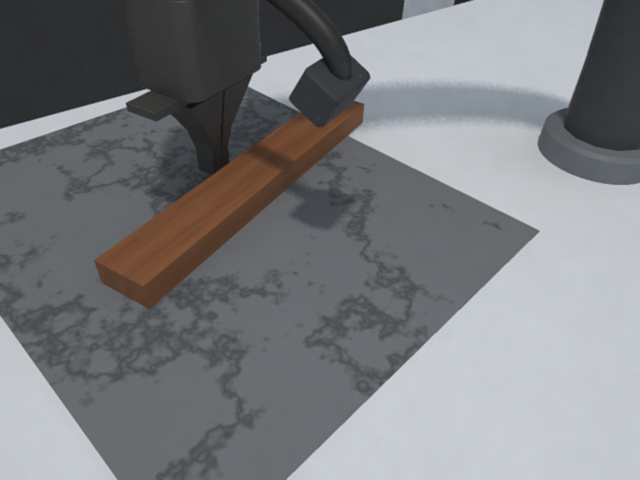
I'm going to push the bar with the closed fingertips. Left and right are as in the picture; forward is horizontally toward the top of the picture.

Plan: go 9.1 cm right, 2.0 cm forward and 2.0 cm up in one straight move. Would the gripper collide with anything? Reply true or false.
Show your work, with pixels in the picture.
Path of the gripper's tip: (214, 167) to (338, 133)
Height above the table: 0.4 cm to 2.4 cm
After 1.6 cm, a finger hits the bar at (242, 153).
Answer: true
